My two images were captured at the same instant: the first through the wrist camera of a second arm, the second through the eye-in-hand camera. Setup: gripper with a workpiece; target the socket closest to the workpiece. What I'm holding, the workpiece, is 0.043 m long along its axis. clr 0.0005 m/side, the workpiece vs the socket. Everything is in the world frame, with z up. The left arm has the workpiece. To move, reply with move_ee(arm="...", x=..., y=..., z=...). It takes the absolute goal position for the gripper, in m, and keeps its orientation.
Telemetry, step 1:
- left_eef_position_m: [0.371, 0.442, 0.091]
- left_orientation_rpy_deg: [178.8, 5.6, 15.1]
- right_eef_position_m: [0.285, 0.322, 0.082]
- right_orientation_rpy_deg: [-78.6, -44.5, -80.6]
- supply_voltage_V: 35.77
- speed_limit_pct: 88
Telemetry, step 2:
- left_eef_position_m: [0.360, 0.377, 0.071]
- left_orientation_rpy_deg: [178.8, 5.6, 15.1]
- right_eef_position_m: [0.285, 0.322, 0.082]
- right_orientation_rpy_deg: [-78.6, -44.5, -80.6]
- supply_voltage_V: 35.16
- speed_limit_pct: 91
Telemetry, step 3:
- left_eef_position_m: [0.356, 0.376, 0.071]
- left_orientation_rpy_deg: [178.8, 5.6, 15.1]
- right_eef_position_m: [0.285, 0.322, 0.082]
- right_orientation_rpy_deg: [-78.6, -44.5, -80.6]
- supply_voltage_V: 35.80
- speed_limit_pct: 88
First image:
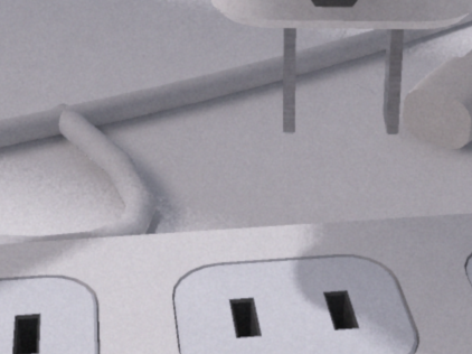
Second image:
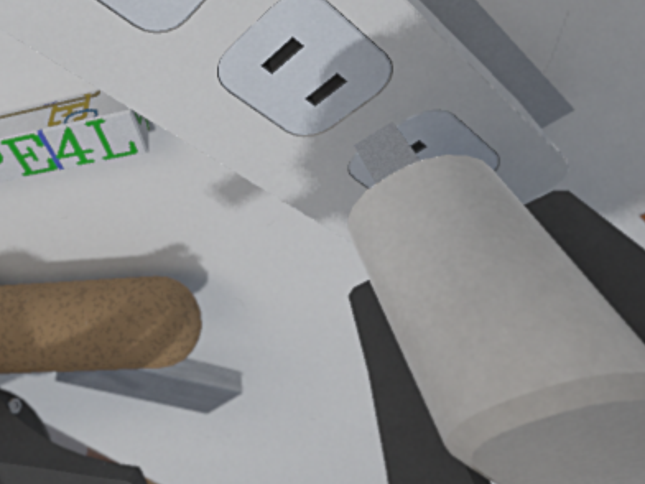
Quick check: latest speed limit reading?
88%
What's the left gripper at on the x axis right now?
0.356
